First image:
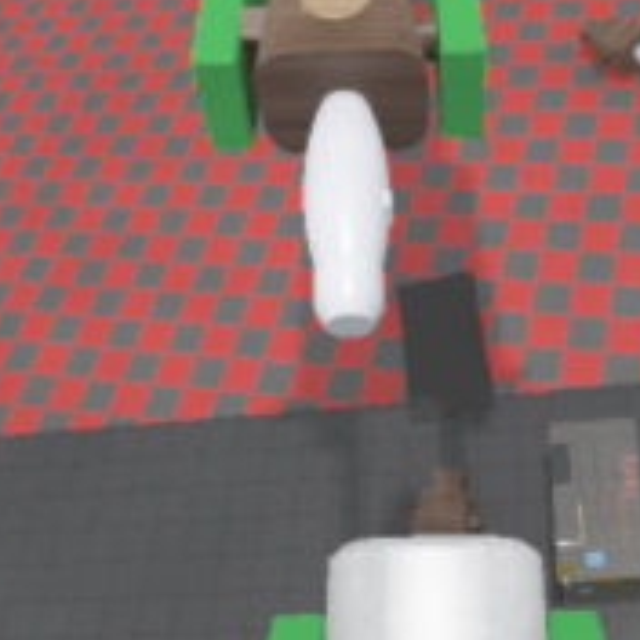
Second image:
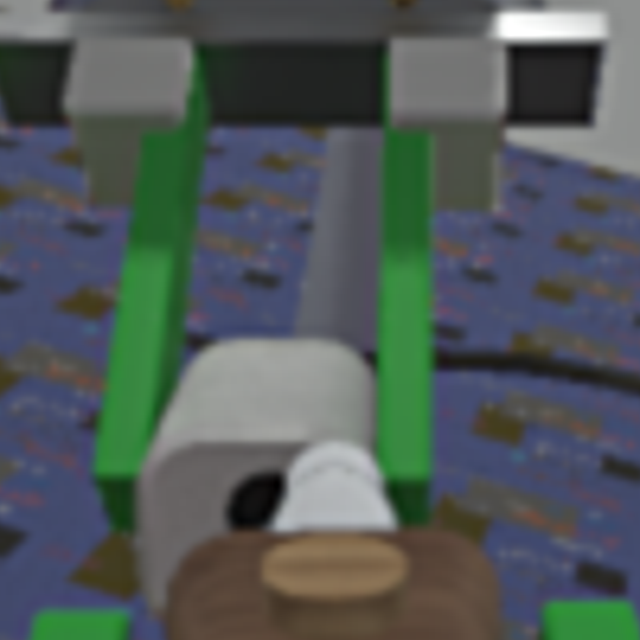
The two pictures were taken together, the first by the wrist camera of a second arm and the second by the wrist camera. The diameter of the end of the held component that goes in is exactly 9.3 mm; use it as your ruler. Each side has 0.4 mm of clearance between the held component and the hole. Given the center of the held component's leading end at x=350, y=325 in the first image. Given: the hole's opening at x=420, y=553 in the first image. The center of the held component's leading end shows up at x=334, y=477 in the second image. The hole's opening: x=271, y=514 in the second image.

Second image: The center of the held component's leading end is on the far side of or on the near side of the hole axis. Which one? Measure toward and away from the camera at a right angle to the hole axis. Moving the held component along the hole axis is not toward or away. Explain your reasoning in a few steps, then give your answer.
The second image: tip at x=334, y=477, hole at x=271, y=514
The first image: tip at x=350, y=325, hole at x=420, y=553
Let g be the gap along the axis, d the offset away from the second image's camera, and s the offset to the right in the second image
s ≈ 6.0 mm
In the second image it looks -4.8 mm out along the axis: 0.41 g + 0.91 d - 0.03 s = -4.8
In the first image it looks 29.6 mm out along the axis: 0.97 g - 0.22 d - 0.05 s = 29.6
Solving: g = 26.9 mm, d = -17.2 mm
Answer: Near side

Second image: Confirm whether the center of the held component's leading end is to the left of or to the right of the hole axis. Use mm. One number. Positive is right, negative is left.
6.0

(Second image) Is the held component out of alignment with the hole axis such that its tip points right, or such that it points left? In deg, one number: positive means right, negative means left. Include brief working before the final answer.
Tip at x=334, y=477
30 mm back along its center line: x=334, y=621
If it were straight, that would be at x=314, y=621
The difference has a component of 20.6 px right
At about 12.31 px/mm, that's 20.6 / 12.31 = 1.7 mm
Its back end leans asin(1.7 / 30) = 3° that way, so its tip points left
Answer: -3
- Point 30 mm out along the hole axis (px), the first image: x=420, y=353
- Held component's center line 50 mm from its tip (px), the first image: x=343, y=47
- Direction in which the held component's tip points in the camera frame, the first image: [0.07, 0.89, -0.45]
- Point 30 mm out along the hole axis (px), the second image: x=242, y=639
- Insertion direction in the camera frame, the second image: [0.02, -0.13, 0.99]
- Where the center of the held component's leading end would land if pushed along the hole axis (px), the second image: x=347, y=388
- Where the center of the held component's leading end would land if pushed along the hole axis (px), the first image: x=342, y=524
